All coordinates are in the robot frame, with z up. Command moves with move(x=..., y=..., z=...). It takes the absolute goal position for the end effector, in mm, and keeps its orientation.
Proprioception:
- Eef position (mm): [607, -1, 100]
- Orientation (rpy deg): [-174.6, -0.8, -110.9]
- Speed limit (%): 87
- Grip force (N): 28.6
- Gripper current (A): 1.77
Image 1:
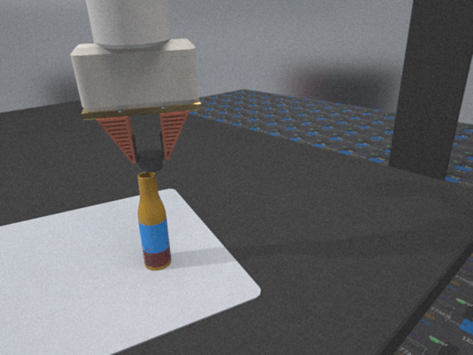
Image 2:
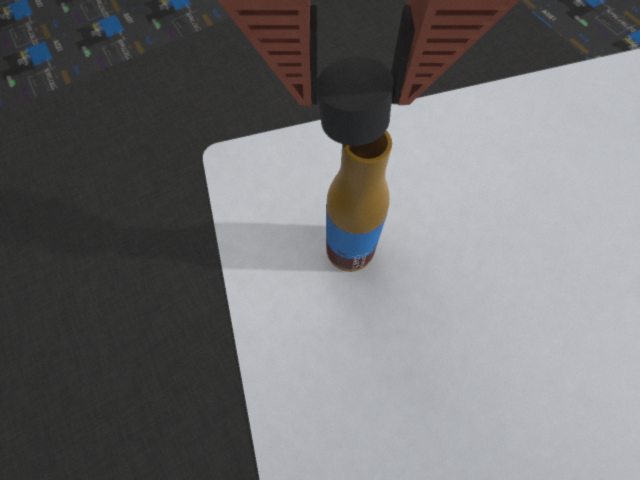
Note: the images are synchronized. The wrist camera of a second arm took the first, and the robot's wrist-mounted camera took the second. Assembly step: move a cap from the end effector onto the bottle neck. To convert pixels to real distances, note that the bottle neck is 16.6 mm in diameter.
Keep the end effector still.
move(x=607, y=-1, z=100)
